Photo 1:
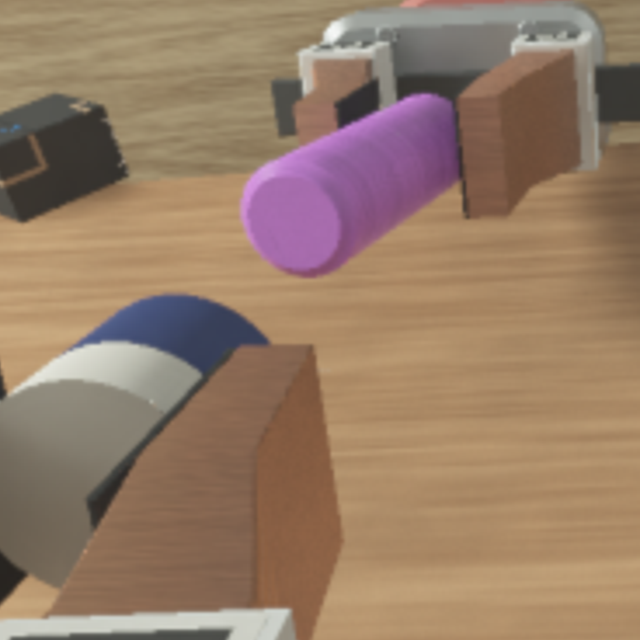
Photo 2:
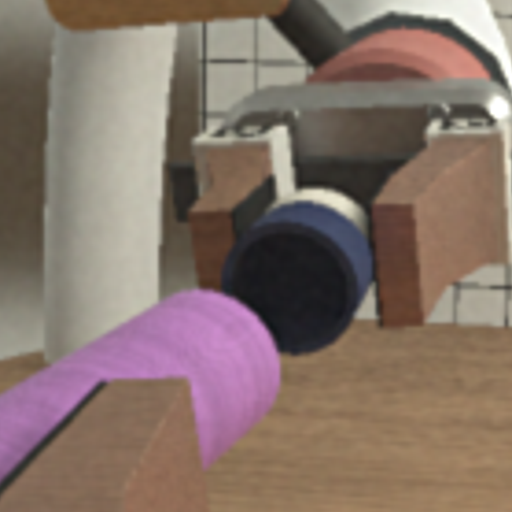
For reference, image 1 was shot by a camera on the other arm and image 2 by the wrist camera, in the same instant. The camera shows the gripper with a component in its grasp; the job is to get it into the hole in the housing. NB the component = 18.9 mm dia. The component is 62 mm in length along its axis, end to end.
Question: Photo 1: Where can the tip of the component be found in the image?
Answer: (293, 222)
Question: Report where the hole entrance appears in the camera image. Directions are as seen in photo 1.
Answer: (188, 390)
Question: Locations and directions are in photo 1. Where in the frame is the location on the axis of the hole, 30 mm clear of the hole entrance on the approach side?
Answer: (267, 307)
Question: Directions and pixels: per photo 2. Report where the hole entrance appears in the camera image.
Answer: (289, 289)
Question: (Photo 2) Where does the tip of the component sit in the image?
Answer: (214, 358)
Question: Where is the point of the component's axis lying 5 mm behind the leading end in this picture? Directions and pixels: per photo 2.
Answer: (197, 371)
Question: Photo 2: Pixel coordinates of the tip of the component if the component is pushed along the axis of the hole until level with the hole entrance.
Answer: (297, 253)
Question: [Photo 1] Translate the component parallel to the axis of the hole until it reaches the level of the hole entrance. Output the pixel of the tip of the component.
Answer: (161, 340)
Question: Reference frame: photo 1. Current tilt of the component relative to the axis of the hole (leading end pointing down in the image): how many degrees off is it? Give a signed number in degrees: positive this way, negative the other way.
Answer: 1
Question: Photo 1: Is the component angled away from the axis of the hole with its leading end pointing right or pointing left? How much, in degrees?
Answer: 10° left
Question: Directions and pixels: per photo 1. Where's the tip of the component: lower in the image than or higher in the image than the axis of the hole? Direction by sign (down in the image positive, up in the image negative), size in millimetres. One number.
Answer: -6.0
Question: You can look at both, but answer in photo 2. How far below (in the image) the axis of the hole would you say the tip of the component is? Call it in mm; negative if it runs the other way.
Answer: -6.2
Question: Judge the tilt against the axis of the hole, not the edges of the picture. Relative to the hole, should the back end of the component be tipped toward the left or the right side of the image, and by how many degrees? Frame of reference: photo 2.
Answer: Toward the right side, 10 degrees
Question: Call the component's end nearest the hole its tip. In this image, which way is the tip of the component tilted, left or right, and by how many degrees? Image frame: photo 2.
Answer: Right, 10 degrees
